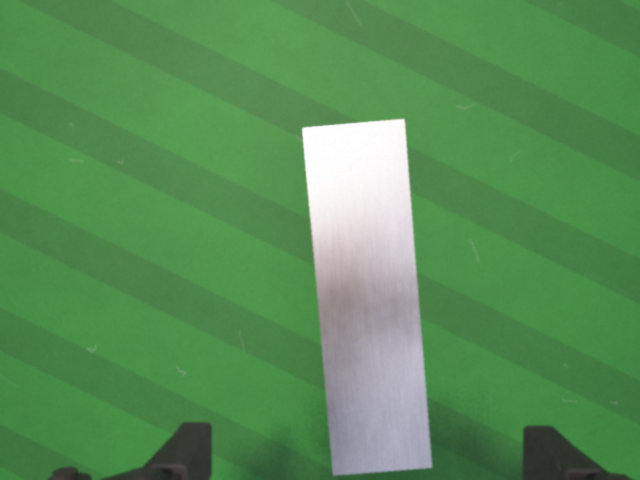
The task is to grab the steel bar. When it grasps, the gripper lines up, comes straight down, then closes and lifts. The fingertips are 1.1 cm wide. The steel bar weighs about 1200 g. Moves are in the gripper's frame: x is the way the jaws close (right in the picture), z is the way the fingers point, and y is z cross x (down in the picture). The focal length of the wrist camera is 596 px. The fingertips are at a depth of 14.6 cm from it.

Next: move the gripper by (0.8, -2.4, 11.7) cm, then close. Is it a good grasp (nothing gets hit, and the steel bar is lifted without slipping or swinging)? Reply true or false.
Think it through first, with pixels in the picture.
Open fingertips: (281, 294) and (454, 295)
Their height above the table: 1.1 cm
Way in: clear.
The fingers overlap it by 1.6 cm from their tips.
Width at the pads: 4.2 cm
Once gripped, the pads press on it about 5° from head-on.
Weight: about 1200 g
Center of mass: (366, 295), 0.2 cm horizontally from the middle of where it's gripped
The pads can hold that.
Answer: true
